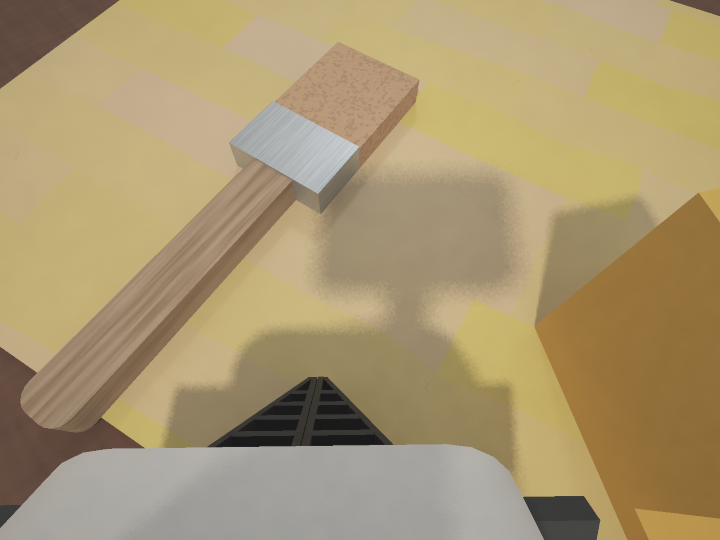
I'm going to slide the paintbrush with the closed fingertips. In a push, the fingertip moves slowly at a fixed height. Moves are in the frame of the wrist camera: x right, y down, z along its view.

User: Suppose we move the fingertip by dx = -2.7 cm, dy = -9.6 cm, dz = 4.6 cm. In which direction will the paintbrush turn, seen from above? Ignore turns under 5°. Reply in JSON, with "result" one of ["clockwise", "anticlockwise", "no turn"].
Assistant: {"result": "no turn"}

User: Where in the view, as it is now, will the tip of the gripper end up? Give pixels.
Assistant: (264, 120)
